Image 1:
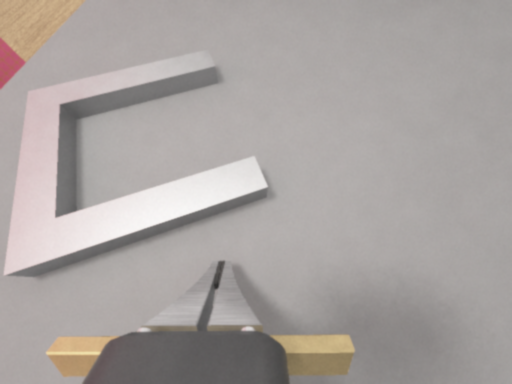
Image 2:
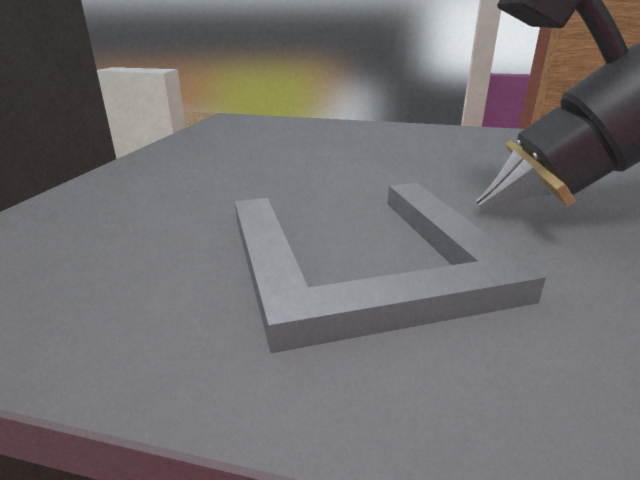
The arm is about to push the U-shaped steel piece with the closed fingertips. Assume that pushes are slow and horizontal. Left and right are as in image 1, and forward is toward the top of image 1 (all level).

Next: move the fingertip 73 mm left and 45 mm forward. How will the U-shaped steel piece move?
It slides, and turns clockwise by about 10° (seen from above).

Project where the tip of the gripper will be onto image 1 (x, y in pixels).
[117, 192]

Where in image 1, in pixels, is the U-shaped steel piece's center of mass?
[117, 146]

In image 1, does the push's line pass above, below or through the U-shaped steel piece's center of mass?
Below it

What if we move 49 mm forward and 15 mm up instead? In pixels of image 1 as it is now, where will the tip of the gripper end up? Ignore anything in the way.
[224, 175]

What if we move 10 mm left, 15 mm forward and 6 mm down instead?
[210, 239]

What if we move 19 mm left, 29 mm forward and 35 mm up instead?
[176, 191]
